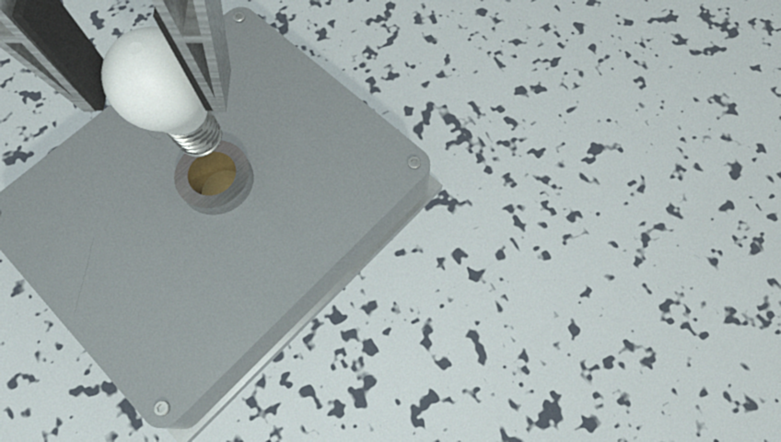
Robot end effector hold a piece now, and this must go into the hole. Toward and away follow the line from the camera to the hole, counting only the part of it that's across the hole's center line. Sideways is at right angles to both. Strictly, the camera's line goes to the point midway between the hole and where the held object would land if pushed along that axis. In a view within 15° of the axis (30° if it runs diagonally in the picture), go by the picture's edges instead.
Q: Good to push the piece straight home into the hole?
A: No. Shift the piece 3 mm left and 5 mm closer to the camera. Then slide it straight in.
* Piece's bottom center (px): x=200, y=137
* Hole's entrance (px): x=211, y=173
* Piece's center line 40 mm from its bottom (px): x=140, y=55
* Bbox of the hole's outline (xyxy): [187, 151, 236, 195]
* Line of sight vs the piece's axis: 35°
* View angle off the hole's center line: 31°
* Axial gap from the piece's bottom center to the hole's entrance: 13 mm
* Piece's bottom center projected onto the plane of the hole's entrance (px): x=213, y=157
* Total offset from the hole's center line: 6 mm
